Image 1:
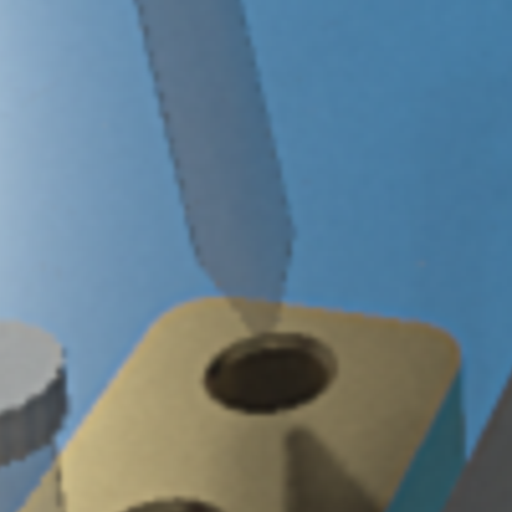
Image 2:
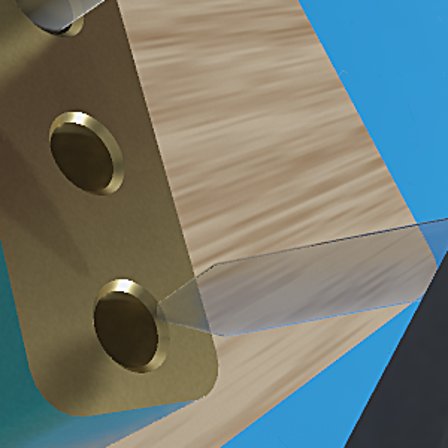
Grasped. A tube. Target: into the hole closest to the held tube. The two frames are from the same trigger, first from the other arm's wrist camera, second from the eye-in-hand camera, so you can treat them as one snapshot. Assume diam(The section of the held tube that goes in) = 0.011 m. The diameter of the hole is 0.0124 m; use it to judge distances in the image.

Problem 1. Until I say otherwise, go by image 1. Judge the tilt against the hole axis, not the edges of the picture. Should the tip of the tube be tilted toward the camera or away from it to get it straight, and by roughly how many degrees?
Away from the camera, 18°
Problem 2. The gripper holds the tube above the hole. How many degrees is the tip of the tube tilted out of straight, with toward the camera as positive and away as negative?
+18°
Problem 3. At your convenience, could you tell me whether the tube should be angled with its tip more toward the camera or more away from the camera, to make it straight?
Away
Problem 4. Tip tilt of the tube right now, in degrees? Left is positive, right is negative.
-8°
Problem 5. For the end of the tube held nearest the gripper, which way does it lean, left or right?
left
